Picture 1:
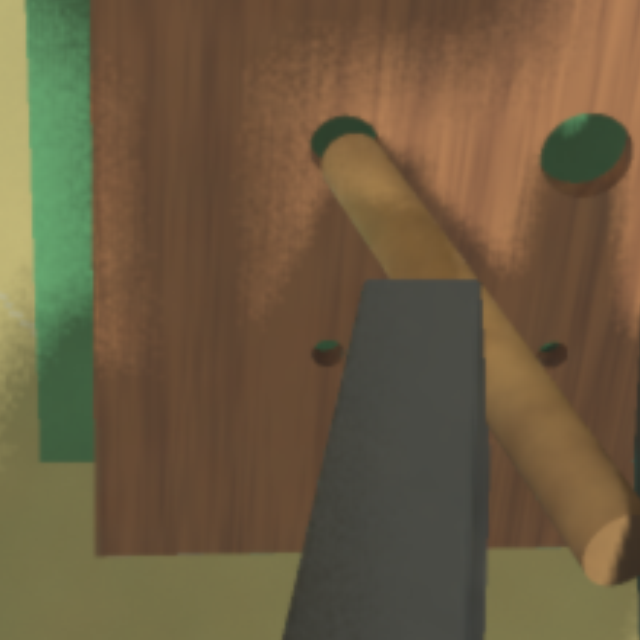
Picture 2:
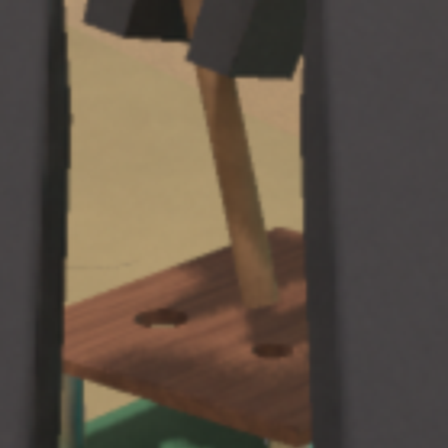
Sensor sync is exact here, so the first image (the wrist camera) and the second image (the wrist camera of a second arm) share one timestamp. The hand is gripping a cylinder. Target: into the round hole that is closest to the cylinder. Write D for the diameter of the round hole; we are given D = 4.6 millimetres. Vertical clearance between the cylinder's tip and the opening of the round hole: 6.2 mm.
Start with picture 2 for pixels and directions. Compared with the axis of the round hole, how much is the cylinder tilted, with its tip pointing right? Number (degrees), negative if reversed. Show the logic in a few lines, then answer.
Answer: Tip at (261,302)
30 mm back along its center line: (206,30)
If it were straight, that would be at (258,29)
The difference has a component of 52.3 px left
At about 9.44 px/mm, that's 52.3 / 9.44 = 5.5 mm
Its back end leans asin(5.5 / 30) = 11° that way, so its tip points right
=> 11
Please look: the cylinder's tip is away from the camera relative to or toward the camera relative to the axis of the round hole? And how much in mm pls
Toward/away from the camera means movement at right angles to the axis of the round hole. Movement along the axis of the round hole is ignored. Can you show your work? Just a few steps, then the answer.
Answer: Picture 2: tip at (261,302), round hole at (272,350)
Picture 1: tip at (352,163), round hole at (344,147)
Let g be the gap along the axis, d the offset away from picture 2's camera, and s the offset to the right in picture 2
s ≈ -1.2 mm
In picture 2 it looks 5.2 mm out along the axis: 0.94 g + 0.35 d = 5.2
In picture 1 it looks 1.0 mm out along the axis: 0.48 g + 0.79 d + 0.37 s = 1.0
Solving: g = 6.3 mm, d = -2.0 mm
=> Toward, 2.0 mm
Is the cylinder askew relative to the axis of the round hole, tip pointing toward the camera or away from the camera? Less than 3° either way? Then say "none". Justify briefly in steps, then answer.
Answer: If it were straight, the cylinder would be seen about 71° from end-on
It's seen about 77° from end-on
Its back end leans 77 - 71 = 6° away from the camera, so its tip points toward the camera
=> Toward
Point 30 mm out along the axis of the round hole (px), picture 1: (402,420)
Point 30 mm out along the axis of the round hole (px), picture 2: (270,83)
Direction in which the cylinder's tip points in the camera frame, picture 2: [0.20, 0.97, 0.12]
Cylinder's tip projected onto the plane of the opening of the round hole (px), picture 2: (262,357)
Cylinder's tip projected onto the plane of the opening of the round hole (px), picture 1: (342,116)
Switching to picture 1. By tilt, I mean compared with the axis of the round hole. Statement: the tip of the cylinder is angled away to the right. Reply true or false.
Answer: false
